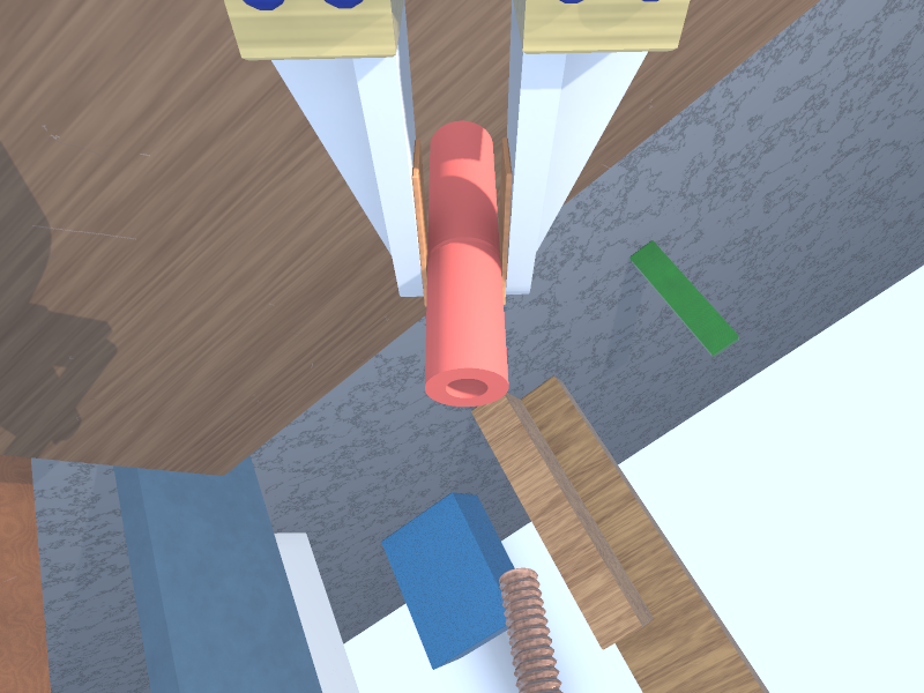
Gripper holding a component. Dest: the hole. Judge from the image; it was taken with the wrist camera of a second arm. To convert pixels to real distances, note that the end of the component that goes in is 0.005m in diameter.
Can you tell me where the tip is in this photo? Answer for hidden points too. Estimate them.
[517, 576]

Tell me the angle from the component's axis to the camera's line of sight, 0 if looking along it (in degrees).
66°

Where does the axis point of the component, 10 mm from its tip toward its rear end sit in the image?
[534, 663]

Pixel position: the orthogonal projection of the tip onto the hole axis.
[470, 579]

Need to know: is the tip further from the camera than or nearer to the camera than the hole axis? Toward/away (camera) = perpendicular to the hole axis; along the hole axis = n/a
nearer

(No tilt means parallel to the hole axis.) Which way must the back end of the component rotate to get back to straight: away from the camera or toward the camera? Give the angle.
Away from the camera, 16°

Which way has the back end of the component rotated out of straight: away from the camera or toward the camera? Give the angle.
Toward the camera, 16°

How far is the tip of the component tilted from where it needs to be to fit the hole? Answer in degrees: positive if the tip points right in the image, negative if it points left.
-7°

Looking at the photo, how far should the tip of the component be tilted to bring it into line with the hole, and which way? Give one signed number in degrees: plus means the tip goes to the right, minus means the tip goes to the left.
7°

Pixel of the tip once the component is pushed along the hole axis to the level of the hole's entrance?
[505, 382]

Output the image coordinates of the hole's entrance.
[466, 388]

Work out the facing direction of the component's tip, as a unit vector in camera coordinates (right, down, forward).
[-0.12, -0.67, 0.73]

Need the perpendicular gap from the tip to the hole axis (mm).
6.1 mm
